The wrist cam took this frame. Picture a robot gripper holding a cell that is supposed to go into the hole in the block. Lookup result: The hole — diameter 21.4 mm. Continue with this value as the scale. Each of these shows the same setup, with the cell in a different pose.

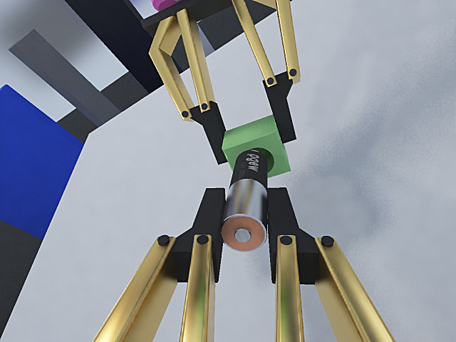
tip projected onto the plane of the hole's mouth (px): (251, 162)
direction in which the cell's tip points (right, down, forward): [0.11, -0.46, 0.88]

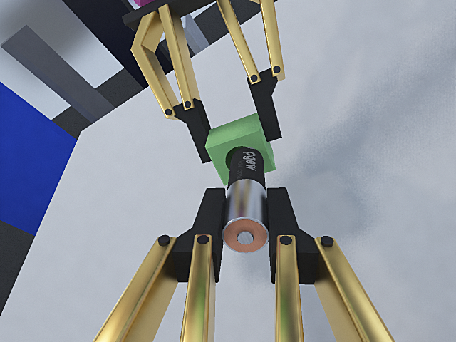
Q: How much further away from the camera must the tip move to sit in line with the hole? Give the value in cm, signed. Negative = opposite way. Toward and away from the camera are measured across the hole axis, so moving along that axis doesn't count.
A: 0.0
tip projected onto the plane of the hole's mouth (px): (247, 161)
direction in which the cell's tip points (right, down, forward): [0.05, -0.50, 0.86]

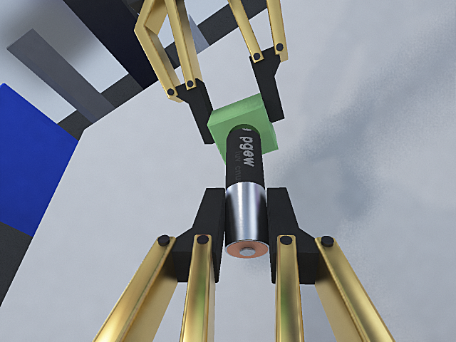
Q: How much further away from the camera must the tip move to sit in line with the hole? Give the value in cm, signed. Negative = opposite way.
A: 0.3
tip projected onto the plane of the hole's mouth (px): (243, 135)
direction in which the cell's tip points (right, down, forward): [-0.01, -0.79, 0.62]

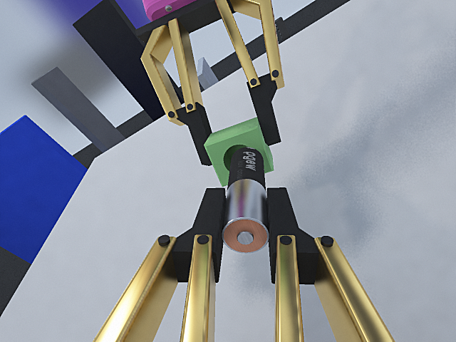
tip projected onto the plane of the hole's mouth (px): (247, 160)
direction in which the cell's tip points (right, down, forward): [0.05, -0.50, 0.86]

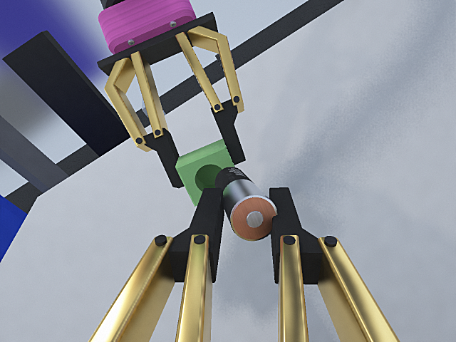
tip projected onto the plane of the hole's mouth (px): (229, 177)
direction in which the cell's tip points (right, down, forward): [-0.16, -0.19, 0.97]

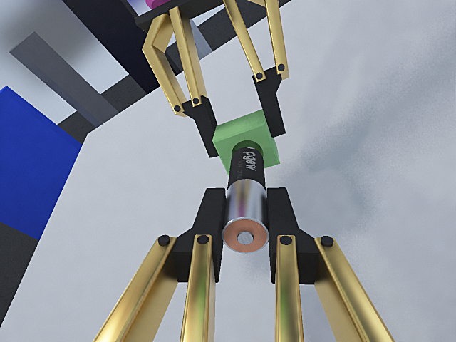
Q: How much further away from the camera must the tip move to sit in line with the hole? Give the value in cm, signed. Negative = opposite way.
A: 0.0
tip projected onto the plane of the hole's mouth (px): (247, 154)
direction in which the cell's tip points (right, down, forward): [0.05, -0.50, 0.86]
